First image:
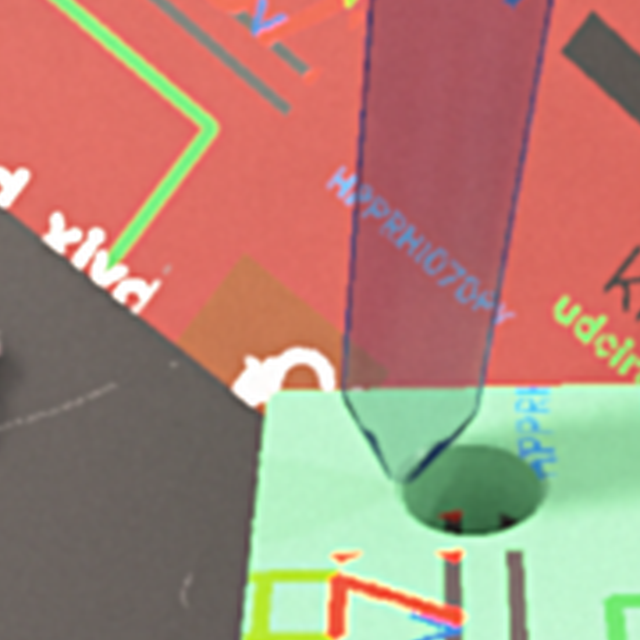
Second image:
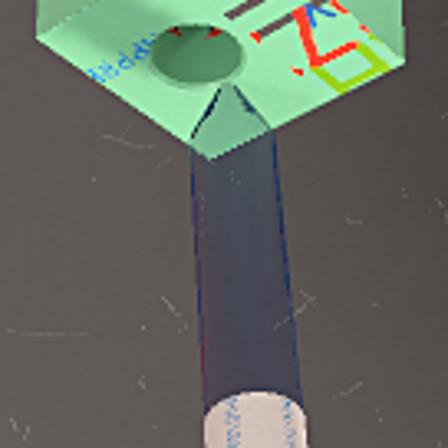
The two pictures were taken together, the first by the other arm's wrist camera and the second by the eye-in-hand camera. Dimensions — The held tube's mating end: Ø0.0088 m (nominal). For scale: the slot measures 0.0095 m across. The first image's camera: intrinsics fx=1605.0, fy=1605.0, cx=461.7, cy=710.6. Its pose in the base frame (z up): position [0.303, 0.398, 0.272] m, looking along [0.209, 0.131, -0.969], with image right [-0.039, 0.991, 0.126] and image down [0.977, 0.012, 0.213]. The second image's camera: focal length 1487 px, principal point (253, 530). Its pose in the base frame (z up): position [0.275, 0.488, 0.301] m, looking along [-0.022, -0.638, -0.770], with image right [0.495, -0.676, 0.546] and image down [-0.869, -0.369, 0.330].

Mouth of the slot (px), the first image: (471, 484)
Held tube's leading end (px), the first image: (401, 471)
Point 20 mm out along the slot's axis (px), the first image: (468, 219)
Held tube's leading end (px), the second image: (228, 91)
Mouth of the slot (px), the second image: (196, 58)
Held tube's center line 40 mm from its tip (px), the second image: (252, 393)
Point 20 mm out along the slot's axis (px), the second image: (194, 225)
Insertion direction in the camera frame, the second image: [-0.01, -0.93, 0.36]
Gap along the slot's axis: 1.6 mm
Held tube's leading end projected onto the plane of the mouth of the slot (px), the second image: (228, 79)
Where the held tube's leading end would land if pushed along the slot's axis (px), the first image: (402, 489)

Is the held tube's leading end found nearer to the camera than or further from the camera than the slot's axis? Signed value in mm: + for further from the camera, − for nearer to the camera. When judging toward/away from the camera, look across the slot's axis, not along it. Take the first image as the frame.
-0.3

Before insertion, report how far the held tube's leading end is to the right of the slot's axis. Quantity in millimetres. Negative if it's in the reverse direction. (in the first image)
-4.7

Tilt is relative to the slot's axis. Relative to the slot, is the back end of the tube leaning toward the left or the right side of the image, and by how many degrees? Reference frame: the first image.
Toward the right side, 7 degrees

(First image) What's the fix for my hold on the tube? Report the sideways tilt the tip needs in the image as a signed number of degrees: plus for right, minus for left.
7°

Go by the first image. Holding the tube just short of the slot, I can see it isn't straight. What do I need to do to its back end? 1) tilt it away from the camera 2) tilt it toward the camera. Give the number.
1

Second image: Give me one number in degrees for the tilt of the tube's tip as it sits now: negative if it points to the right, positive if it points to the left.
+3°
